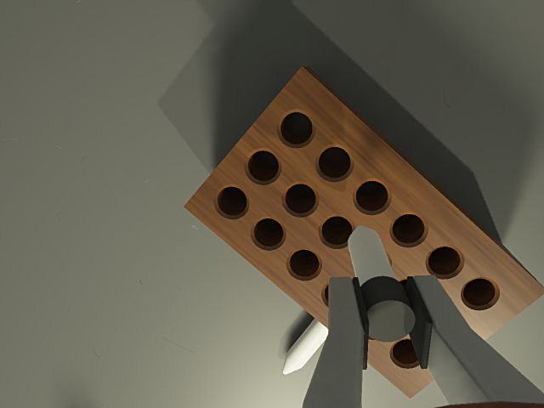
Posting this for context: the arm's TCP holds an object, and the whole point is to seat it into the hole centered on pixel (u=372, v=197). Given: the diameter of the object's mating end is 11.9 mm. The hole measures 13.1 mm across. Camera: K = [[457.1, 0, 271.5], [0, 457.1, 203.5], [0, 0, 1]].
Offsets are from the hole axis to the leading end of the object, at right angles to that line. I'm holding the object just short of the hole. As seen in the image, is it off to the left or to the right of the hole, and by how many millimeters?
To the left, 8 mm
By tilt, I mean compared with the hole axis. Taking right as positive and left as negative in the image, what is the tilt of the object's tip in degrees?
-3°
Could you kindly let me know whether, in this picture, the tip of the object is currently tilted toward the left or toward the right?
The tip is tilted toward the left.
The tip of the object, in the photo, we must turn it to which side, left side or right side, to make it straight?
right
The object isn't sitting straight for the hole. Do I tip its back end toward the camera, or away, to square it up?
Toward
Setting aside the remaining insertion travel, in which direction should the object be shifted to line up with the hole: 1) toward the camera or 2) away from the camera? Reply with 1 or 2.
1
